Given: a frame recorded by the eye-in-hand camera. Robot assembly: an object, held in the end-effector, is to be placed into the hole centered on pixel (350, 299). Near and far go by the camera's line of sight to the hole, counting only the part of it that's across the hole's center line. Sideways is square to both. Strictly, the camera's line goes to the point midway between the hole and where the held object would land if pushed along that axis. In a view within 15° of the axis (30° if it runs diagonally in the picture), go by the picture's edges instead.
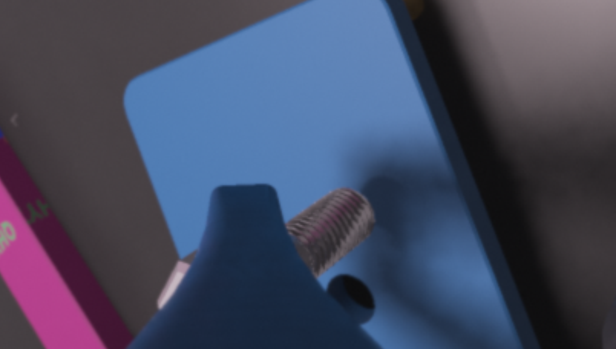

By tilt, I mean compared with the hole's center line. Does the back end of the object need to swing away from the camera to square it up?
No
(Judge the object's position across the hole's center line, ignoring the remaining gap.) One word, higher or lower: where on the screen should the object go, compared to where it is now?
lower
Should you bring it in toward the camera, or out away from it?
Out away from it
